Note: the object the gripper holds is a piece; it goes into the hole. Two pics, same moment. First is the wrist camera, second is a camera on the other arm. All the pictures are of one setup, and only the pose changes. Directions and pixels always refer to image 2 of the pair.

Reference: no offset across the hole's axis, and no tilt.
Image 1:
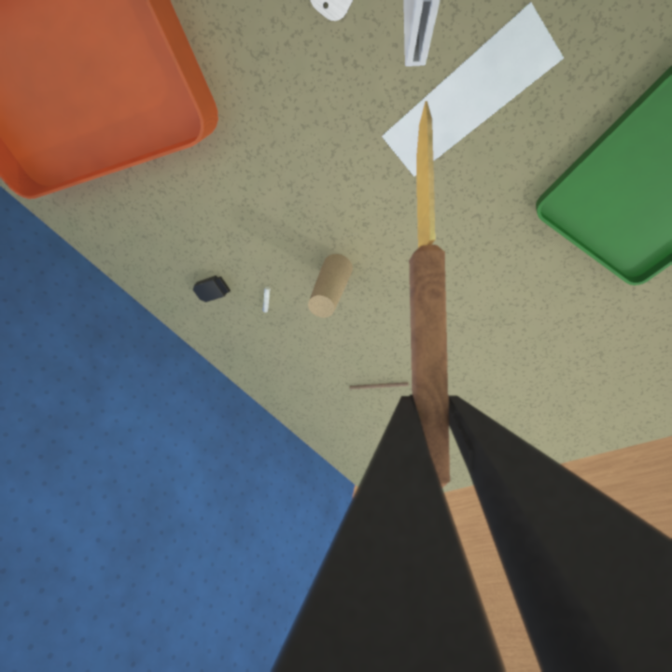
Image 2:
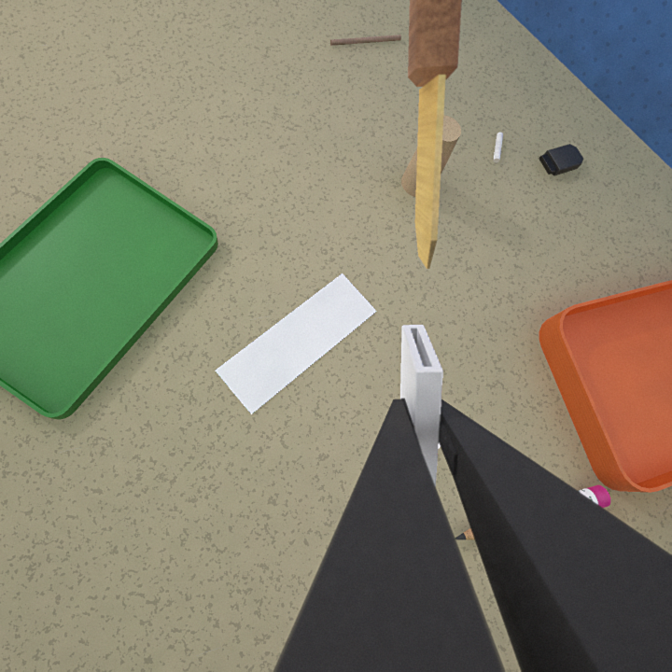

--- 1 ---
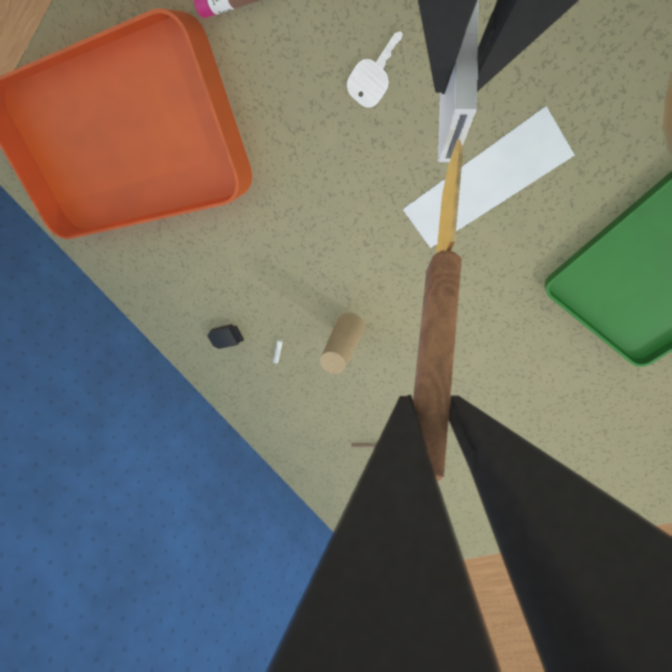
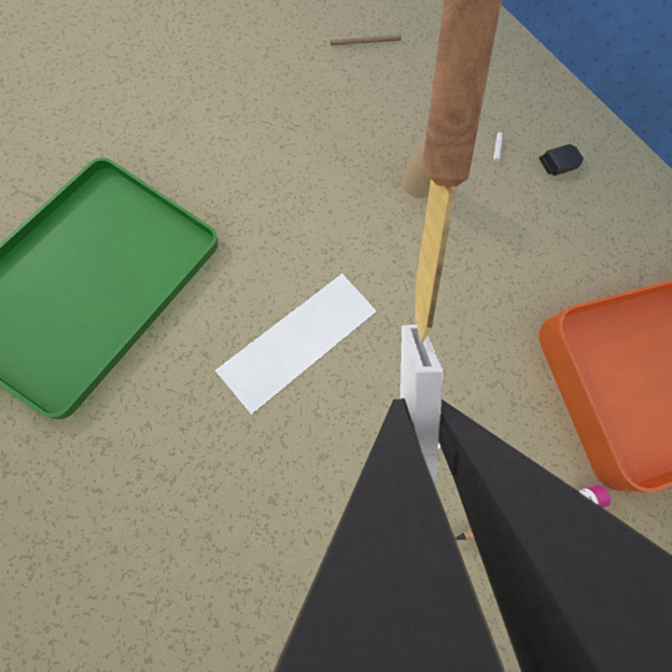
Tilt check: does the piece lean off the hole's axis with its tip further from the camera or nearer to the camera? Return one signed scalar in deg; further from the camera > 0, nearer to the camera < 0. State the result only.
7
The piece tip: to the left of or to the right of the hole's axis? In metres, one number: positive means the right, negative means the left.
-0.0005
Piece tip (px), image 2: (419, 329)
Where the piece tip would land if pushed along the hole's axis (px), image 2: (418, 341)

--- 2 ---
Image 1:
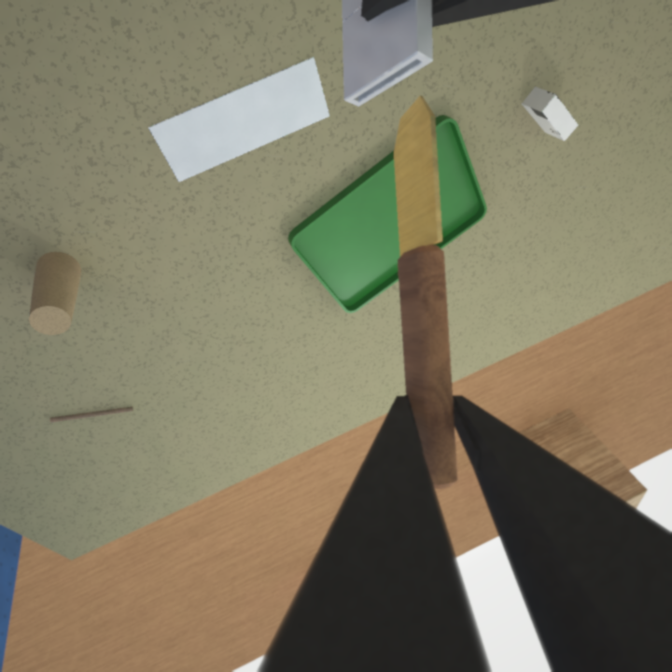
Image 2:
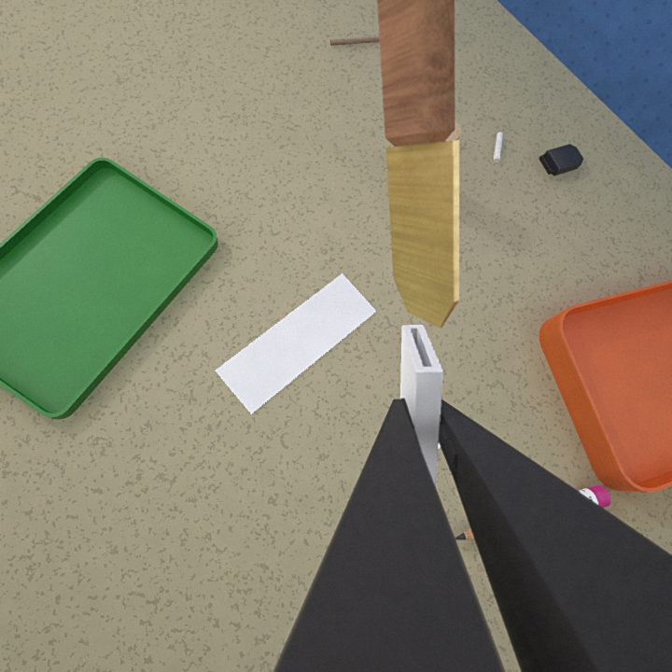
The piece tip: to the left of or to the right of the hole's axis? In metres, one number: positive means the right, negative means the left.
0.0007
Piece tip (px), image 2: (423, 319)
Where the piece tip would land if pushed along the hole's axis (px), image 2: (422, 359)

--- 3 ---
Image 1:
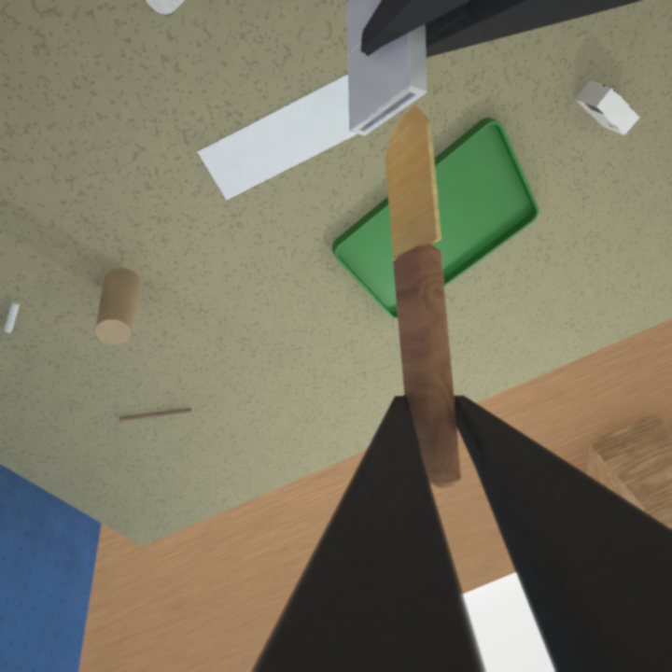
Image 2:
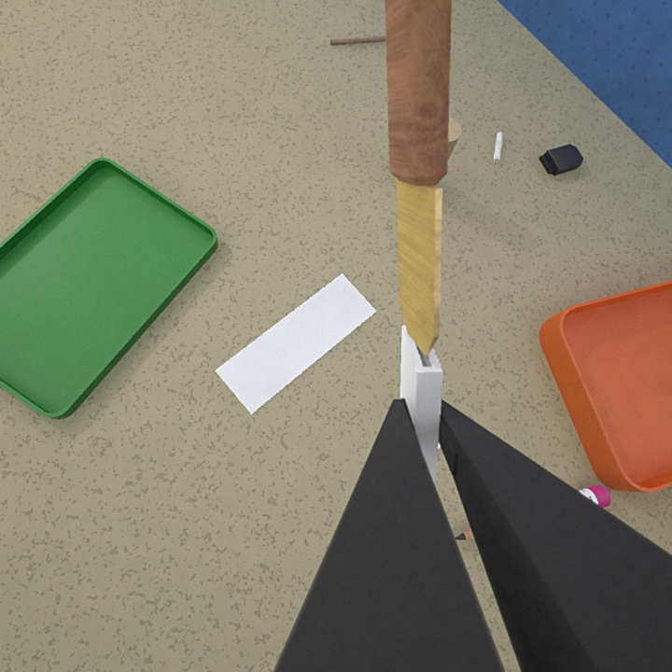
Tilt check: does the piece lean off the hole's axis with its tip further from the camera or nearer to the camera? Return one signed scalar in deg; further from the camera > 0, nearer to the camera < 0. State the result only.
3
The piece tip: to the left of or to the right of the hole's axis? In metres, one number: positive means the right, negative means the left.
-0.0008
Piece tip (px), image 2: (417, 344)
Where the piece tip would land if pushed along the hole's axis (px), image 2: (416, 355)
